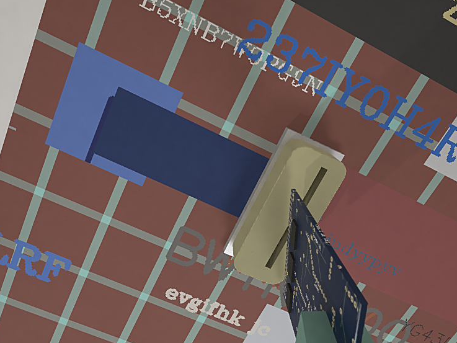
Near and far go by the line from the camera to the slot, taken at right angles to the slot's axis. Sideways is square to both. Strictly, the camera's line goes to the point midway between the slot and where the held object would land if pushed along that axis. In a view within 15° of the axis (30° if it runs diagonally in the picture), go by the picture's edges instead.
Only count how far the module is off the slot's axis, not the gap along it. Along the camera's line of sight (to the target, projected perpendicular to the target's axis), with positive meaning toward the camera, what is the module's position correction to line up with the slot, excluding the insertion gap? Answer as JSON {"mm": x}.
{"mm": 6.6}

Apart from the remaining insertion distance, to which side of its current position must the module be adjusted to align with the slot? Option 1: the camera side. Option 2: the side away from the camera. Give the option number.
1

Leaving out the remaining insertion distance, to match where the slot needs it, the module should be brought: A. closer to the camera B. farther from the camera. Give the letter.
A

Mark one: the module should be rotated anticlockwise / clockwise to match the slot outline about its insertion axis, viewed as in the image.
clockwise

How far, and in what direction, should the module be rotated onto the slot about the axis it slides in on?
24.1 degrees clockwise

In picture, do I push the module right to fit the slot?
Yes

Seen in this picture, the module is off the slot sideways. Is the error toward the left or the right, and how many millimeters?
Toward the left, 6.4 mm
